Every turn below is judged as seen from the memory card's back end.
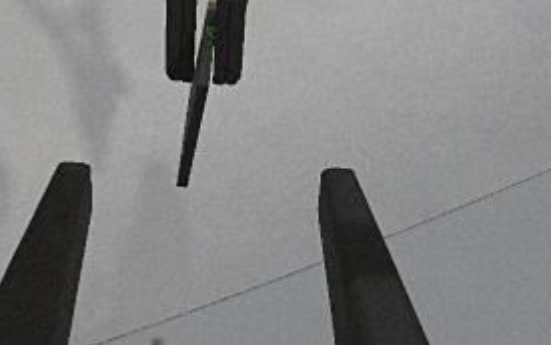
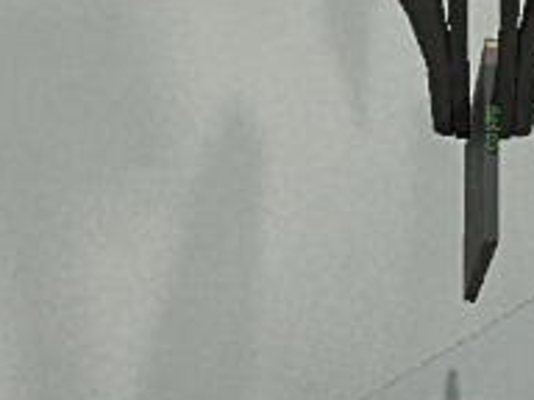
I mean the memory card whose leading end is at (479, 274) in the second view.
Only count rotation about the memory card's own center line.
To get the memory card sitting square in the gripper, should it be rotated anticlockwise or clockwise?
Clockwise
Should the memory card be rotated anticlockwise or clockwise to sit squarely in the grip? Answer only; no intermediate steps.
Clockwise
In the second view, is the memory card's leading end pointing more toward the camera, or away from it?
Toward
